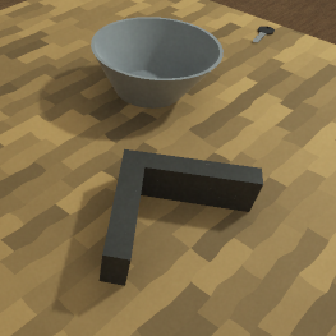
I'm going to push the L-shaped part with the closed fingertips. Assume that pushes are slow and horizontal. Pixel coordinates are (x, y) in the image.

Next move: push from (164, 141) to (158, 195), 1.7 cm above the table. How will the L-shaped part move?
It slides along with almost no turn.
